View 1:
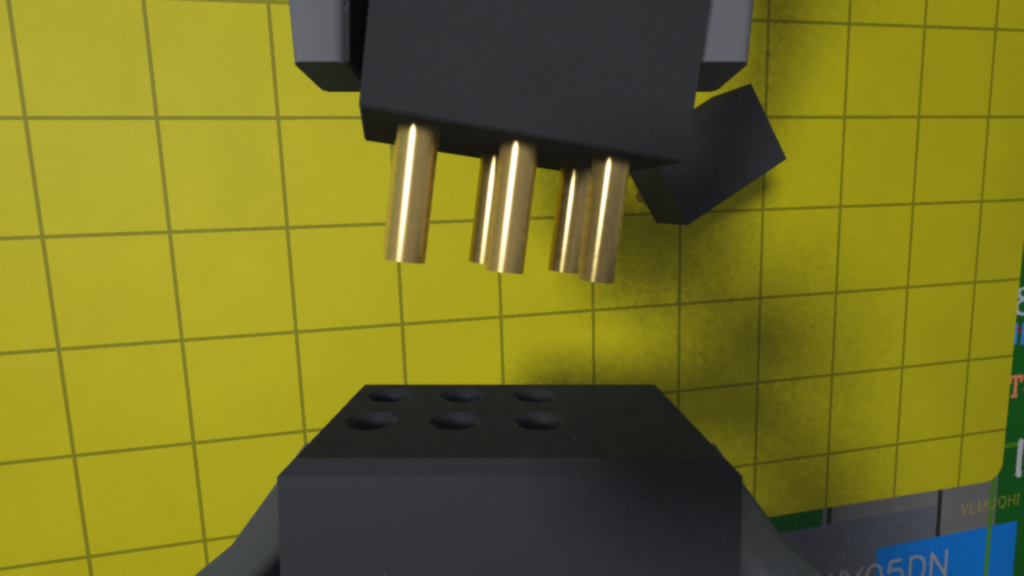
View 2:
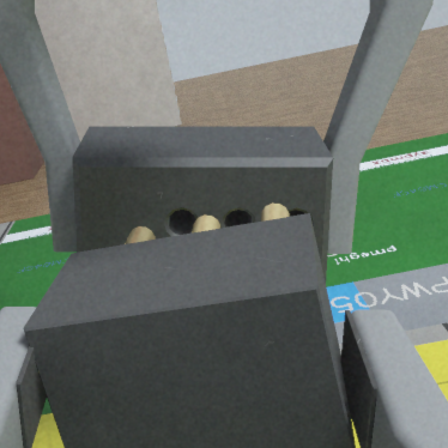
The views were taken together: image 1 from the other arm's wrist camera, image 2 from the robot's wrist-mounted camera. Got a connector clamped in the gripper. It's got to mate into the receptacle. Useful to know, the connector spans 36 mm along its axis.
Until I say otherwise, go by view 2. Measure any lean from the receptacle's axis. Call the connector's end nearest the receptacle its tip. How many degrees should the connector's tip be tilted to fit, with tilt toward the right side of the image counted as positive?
-7°
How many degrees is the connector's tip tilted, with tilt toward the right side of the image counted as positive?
7°
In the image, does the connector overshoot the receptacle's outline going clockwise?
No.
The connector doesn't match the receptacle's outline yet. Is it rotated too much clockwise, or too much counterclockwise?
It's rotated too much counterclockwise.
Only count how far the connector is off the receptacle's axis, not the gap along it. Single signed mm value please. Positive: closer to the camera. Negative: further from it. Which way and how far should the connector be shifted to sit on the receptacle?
-10.5
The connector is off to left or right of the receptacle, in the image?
Left
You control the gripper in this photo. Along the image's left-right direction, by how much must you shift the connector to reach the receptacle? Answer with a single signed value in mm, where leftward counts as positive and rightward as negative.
-4.6 mm
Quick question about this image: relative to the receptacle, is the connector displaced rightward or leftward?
It's displaced leftward.
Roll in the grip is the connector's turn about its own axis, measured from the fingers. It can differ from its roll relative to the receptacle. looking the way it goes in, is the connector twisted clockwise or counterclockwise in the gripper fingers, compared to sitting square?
counterclockwise
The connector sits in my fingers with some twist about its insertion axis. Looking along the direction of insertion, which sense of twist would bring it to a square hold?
Clockwise
